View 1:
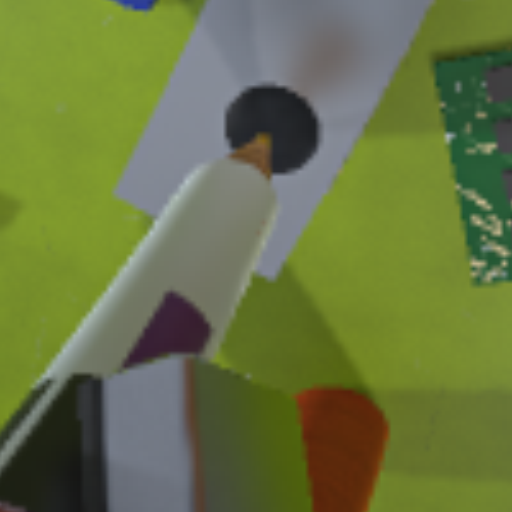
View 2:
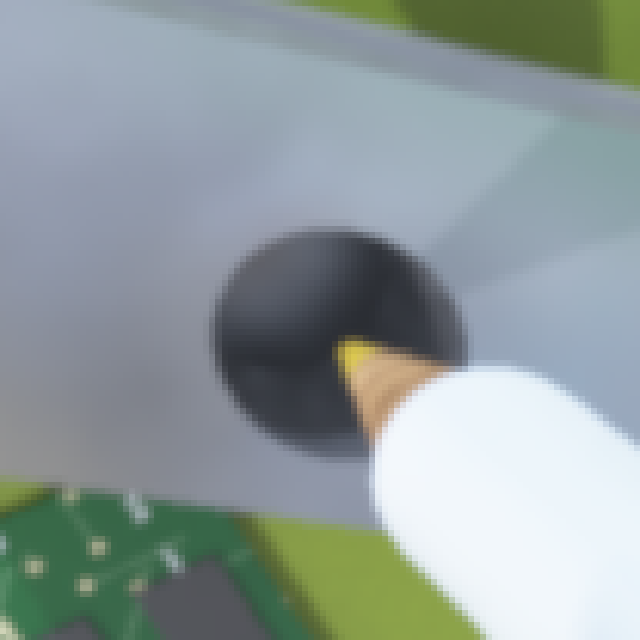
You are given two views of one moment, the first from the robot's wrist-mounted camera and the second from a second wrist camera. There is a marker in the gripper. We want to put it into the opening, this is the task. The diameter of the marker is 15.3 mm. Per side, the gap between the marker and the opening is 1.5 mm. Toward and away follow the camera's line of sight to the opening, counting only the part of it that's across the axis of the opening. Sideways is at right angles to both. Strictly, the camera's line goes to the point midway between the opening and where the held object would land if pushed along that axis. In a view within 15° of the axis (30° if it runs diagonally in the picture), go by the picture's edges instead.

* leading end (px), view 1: (264, 138)
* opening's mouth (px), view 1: (271, 130)
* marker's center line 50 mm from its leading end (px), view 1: (204, 246)
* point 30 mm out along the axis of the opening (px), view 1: (221, 200)
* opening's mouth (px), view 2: (343, 346)
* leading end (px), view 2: (351, 353)
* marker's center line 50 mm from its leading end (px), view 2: (580, 555)
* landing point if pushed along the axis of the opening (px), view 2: (343, 343)
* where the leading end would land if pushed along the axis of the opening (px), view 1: (270, 129)

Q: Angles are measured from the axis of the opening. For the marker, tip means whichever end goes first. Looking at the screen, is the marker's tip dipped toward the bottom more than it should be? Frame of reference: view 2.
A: No

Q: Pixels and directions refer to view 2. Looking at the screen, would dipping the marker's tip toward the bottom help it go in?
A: Yes

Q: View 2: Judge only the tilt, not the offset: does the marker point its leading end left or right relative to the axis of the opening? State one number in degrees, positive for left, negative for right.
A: 6

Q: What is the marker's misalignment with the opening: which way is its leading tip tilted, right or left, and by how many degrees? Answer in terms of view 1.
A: Left, 2 degrees

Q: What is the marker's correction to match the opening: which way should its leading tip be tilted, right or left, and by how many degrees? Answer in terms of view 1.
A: Right, 2 degrees
